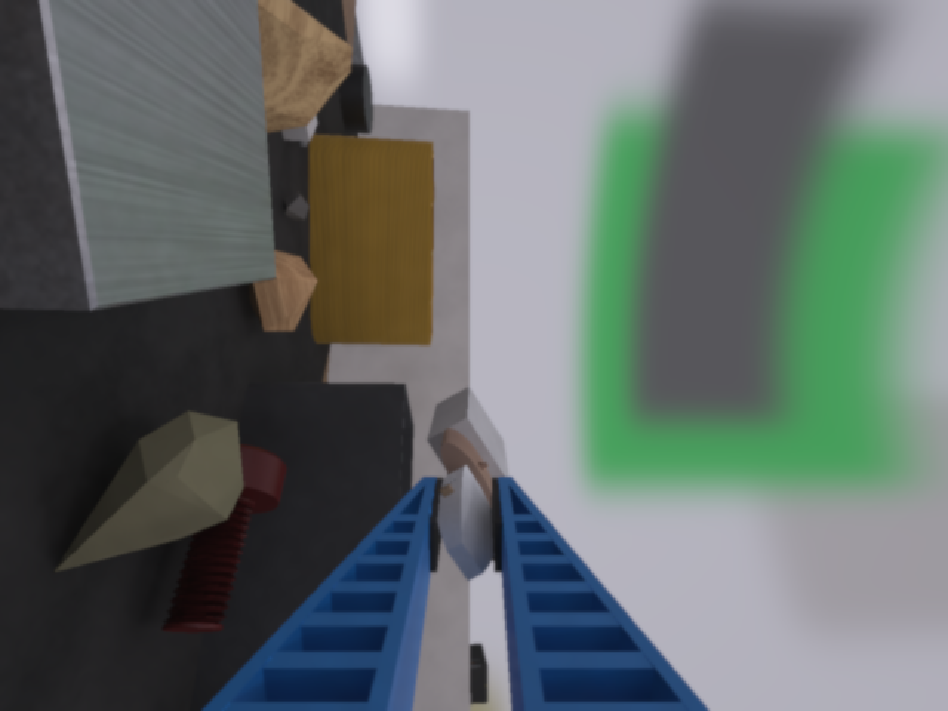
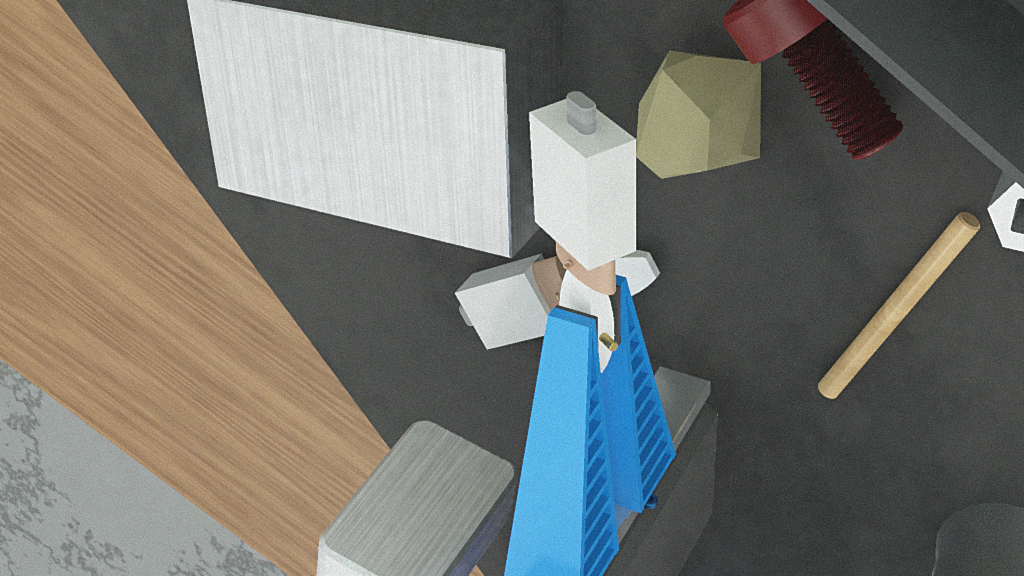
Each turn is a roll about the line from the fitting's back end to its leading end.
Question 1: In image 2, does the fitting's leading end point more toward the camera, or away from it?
toward
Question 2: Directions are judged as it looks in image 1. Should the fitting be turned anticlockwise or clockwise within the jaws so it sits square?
clockwise
